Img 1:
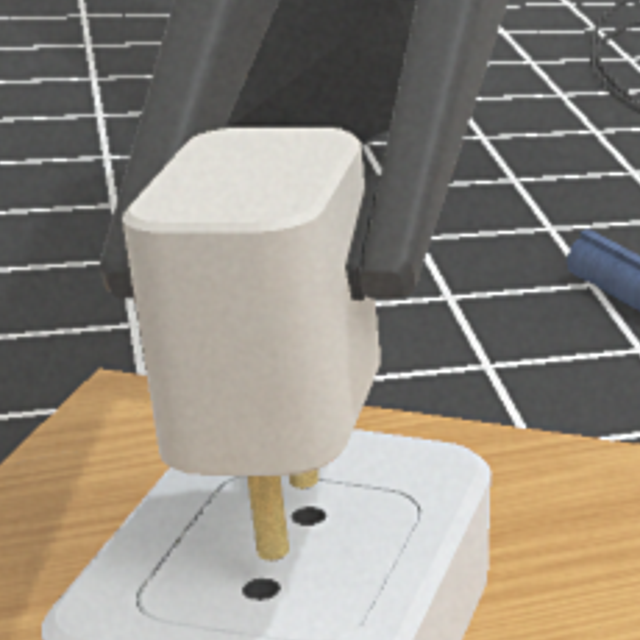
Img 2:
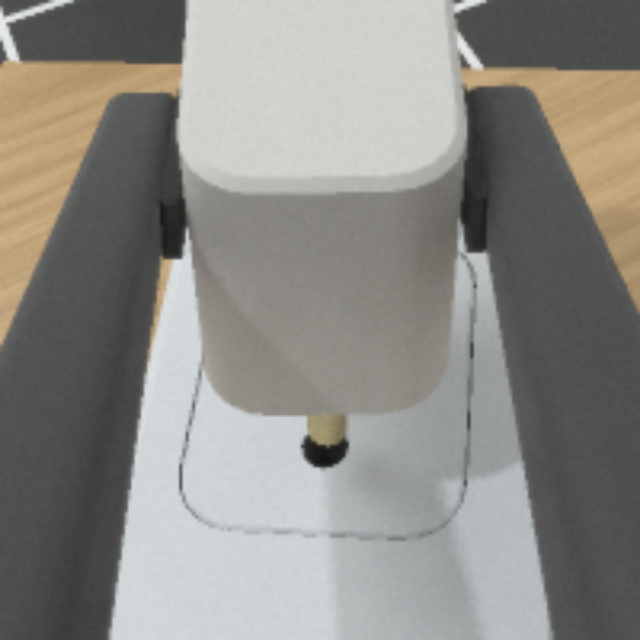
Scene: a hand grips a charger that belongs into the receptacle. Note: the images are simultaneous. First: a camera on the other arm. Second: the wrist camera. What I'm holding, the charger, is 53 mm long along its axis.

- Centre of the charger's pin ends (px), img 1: (289, 517)
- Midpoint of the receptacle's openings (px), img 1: (285, 551)
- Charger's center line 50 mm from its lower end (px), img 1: (250, 190)
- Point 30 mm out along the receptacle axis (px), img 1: (280, 366)
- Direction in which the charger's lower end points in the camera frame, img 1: [0.01, 0.92, 0.40]
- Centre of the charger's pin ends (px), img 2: (326, 353)
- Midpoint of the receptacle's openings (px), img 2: (334, 372)
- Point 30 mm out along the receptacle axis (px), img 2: (308, 207)
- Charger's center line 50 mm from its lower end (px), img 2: (321, 42)
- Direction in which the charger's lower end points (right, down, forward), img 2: [0.00, 0.75, 0.66]
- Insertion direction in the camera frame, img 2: [0.08, 0.76, 0.65]
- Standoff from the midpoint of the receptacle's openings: 5 mm
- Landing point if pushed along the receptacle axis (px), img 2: (330, 379)
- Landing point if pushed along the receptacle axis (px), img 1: (290, 547)
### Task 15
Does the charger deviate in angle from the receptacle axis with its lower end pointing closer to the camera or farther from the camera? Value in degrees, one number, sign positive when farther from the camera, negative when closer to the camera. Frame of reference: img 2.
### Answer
+1.2
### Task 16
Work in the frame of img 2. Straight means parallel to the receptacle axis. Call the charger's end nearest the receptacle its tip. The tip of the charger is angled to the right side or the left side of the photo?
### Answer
It is angled to the left side.
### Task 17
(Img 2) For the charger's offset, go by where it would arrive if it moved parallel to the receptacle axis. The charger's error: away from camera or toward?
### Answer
Toward the camera.
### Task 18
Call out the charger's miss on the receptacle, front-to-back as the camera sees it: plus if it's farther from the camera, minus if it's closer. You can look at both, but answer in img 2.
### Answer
-1 mm
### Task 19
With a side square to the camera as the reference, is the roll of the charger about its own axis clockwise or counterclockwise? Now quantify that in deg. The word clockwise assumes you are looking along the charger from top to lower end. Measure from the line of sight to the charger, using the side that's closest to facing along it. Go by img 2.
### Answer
0.0°
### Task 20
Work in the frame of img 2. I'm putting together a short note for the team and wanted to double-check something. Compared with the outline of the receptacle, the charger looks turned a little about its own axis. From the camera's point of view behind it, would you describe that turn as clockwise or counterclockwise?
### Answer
Counterclockwise
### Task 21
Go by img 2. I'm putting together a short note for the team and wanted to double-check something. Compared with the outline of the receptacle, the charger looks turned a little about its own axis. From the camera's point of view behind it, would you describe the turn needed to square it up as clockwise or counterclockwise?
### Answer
Clockwise
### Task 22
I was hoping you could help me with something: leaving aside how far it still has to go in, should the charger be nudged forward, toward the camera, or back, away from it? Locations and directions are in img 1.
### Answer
forward
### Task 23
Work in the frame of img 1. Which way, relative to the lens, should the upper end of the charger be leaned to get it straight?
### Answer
Toward the lens
